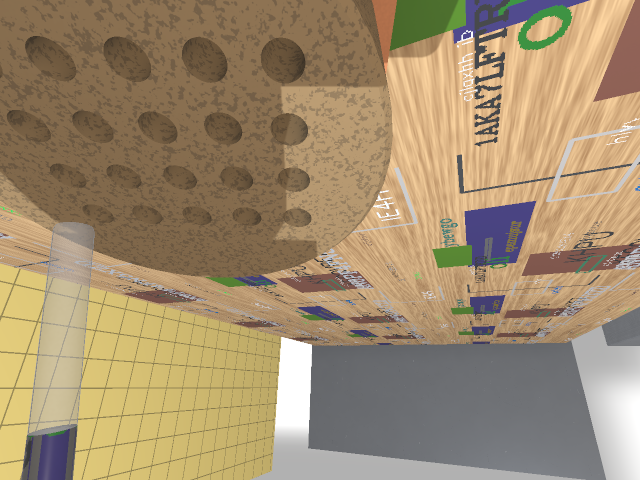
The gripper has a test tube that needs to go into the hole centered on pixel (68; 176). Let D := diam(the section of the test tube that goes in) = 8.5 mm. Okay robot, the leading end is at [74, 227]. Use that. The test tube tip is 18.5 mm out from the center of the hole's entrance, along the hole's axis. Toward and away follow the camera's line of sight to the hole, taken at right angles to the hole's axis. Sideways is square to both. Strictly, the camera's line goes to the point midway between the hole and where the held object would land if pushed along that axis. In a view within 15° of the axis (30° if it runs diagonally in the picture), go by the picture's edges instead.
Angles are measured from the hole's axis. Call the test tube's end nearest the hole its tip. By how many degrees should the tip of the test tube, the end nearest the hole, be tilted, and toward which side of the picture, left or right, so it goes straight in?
20.7° to the right
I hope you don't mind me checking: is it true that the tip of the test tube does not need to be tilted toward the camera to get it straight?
Yes
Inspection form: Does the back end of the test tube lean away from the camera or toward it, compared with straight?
The back end leans 9.7° away from the camera.
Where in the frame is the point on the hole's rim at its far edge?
[63, 184]
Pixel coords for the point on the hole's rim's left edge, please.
[50, 166]
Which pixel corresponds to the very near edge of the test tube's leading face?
[79, 222]
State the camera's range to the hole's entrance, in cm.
12.1 cm
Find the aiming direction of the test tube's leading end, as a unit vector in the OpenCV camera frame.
[-0.10, -0.96, 0.27]
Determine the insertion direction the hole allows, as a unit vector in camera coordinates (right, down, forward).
[0.03, -0.79, 0.61]
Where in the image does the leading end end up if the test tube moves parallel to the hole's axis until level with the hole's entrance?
[105, 177]
